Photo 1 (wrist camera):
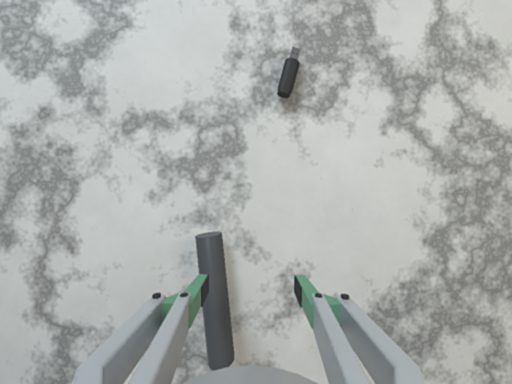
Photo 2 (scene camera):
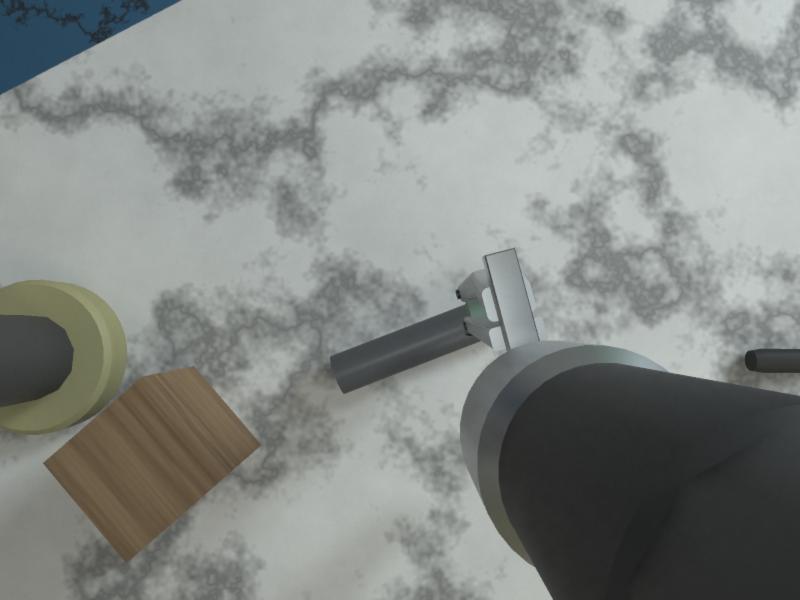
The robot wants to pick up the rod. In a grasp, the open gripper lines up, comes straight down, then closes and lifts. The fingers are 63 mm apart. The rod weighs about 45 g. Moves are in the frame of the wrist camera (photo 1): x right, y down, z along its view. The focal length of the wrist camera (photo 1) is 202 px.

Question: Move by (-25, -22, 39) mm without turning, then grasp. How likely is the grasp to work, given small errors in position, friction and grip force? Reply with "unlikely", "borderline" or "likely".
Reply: likely
